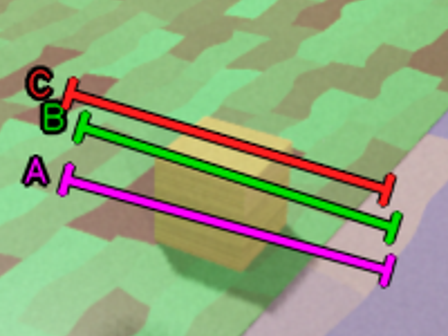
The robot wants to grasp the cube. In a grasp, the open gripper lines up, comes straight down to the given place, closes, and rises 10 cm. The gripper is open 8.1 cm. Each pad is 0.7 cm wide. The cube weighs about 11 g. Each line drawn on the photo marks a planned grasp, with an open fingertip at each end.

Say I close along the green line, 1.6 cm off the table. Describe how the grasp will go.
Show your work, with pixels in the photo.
Open fingertips: (81, 127) and (393, 227)
Way in: clear.
The fingers overlap it by 0.6 cm from their tips.
Width at the pads: 2.2 cm
Once gripped, the pads press on it head-on.
Weight: about 11 g
Center of mass: (222, 191), 0.0 cm horizontally from the middle of where it's gripped
The pads can hold that.
Answer: It's held firmly, and lifts cleanly.
